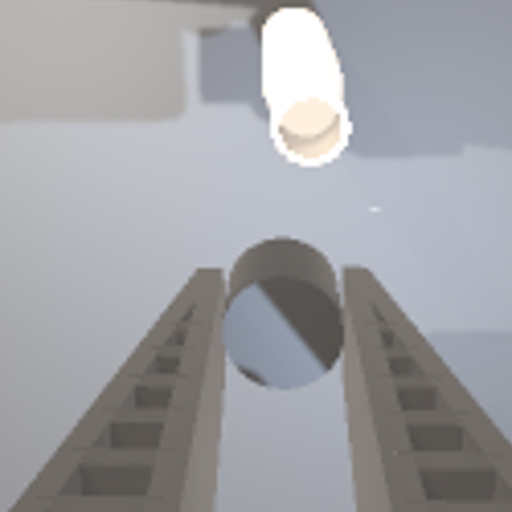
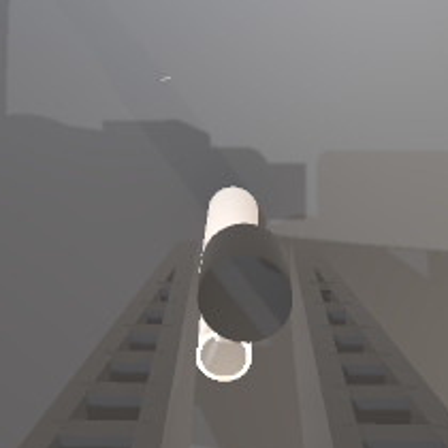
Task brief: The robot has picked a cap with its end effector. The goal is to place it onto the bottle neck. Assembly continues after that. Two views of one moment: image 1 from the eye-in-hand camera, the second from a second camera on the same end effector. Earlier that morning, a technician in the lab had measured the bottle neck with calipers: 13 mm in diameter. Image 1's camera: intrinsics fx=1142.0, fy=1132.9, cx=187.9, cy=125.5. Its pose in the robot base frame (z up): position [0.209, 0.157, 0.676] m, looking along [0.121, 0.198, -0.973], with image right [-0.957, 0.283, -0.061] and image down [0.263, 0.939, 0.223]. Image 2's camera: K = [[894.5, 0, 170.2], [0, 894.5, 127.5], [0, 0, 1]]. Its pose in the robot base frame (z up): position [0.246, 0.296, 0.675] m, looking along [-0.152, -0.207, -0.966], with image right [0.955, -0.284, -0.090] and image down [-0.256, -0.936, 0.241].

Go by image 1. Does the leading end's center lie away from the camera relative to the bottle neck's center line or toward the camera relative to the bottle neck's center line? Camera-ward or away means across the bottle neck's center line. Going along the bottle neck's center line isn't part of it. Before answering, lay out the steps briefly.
Image 1: leading end at (282, 289), bottle neck at (310, 128)
Image 2: leading end at (244, 263), bottle neck at (223, 356)
Let g be the gap along the axis, d the offset away from image 1's camera, and s the offset to the right in image 1
s ≈ -7.5 mm
In image 1 it looks 25.7 mm out along the axis: 0.23 g + 0.97 d + 0.08 s = 25.7
In image 2 it looks -19.4 mm out along the axis: 0.47 g - 0.87 d + 0.15 s = -19.4
Solving: g = 7.9 mm, d = 25.3 mm
Answer: Away
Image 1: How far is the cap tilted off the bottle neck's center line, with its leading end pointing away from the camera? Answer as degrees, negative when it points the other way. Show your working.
If it were straight, the cap would be seen about 21° from end-on
It's seen about 22° from end-on
Its back end leans 22 - 21 = 1° away from the camera, so its leading end points toward the camera
Answer: -1
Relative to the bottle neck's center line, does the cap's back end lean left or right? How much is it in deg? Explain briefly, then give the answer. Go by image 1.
Leading end at (282, 289)
10 mm back along its center line: (282, 312)
If it were straight, that would be at (283, 312)
The difference has a component of 1.0 px left
At about 6.33 px/mm, that's 1.0 / 6.33 = 0.2 mm
Its back end leans asin(0.2 / 10) = 1° that way, so its leading end points right
Answer: Left, 1 deg
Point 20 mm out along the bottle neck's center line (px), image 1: (316, 158)
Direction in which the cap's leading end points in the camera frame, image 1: [0.08, -0.23, 0.97]
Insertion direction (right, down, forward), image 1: [0.06, -0.22, 0.97]
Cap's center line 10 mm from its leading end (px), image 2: (244, 282)
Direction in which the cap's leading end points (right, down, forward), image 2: [0.08, -0.23, 0.97]
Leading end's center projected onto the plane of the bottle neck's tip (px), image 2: (244, 250)
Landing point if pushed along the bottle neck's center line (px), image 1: (281, 273)
